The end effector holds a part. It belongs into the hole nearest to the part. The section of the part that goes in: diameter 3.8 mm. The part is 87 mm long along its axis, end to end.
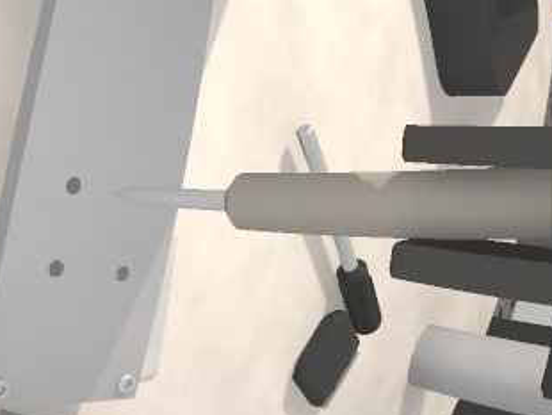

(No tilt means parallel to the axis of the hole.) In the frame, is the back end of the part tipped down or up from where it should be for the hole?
up
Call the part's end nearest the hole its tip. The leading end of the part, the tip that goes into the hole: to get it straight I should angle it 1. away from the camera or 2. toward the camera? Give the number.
1
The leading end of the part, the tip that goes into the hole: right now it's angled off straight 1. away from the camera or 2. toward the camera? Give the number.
2
